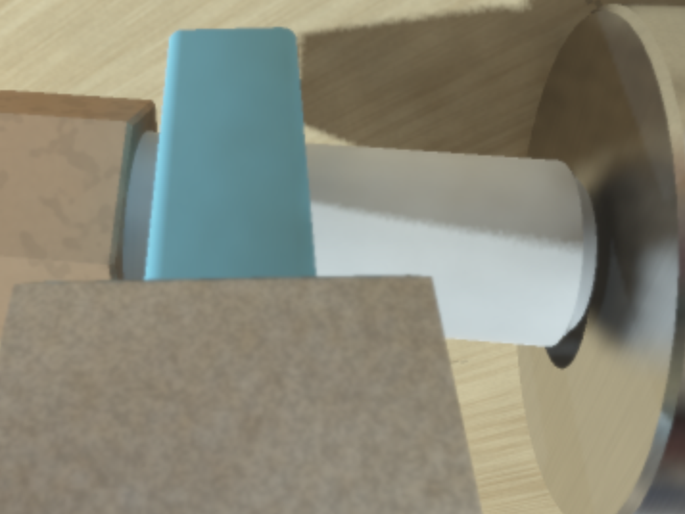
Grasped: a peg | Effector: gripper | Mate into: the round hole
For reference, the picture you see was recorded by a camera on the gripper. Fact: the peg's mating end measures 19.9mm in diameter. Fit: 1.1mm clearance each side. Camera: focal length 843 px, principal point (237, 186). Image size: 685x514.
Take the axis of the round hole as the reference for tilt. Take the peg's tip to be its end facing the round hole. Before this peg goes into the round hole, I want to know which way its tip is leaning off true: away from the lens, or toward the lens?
Away from the lens
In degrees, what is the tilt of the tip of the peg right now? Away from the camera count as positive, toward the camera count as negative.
+2°
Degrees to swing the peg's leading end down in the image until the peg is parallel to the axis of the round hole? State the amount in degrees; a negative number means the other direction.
-1
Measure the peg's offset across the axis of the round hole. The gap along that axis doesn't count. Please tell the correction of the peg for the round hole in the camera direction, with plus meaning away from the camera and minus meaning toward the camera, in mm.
+7.7 mm
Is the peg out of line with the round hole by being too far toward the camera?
Yes
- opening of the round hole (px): (561, 272)
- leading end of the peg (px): (568, 254)
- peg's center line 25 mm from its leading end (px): (335, 236)
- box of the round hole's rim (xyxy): [536, 177, 592, 368]
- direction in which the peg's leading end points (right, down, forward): [1.00, 0.07, -0.06]
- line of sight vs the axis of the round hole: 74°
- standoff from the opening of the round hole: 1.5 mm
